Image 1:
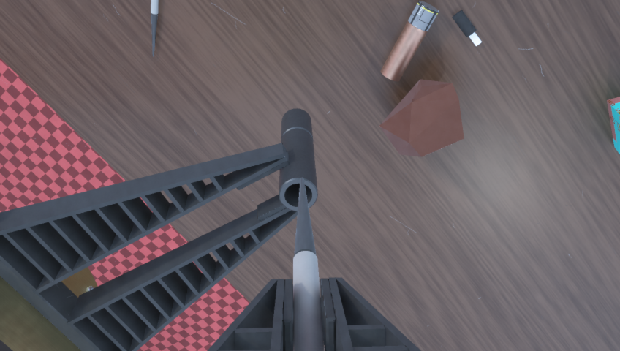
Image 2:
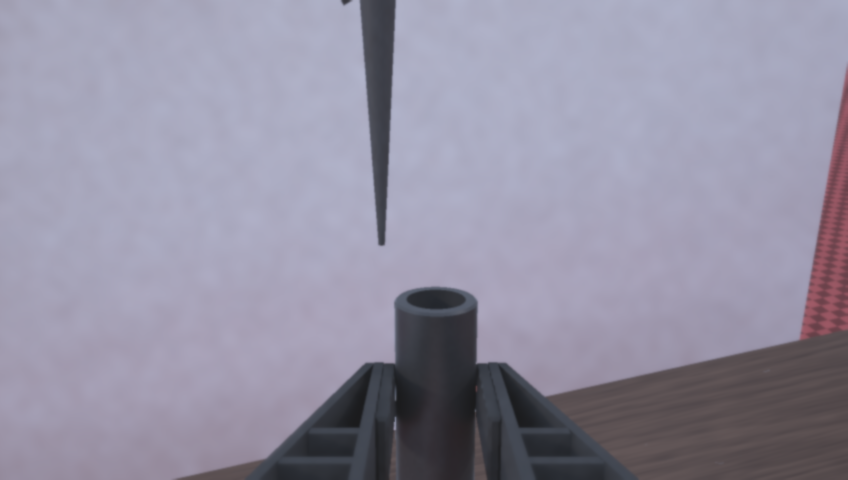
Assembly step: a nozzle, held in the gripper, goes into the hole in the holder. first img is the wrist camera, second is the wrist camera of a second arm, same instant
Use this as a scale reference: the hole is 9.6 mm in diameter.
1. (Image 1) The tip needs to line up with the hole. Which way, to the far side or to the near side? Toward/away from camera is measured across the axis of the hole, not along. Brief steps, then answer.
Image 1: tip at (302, 178), hole at (298, 195)
Image 2: tip at (381, 244), hole at (436, 299)
Let g be the gap along the axis, d the offset away from image 1's camera, and s the offset to the right in image 1
s ≈ 1.4 mm
In image 1 it looks -5.2 mm out along the axis: 0.53 g + 0.85 d - 0.01 s = -5.2
In image 2 it looks 8.9 mm out along the axis: 0.94 g - 0.14 d + 0.3 s = 8.9
Solving: g = 7.4 mm, d = -10.7 mm
So: far side
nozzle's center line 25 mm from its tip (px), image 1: (303, 224)
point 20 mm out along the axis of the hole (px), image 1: (299, 229)
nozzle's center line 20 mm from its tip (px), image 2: (379, 123)
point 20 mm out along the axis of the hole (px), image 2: (436, 175)
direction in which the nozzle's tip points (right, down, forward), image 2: [0.00, 0.97, 0.25]
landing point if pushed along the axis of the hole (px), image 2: (382, 287)
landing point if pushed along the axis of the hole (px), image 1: (301, 167)
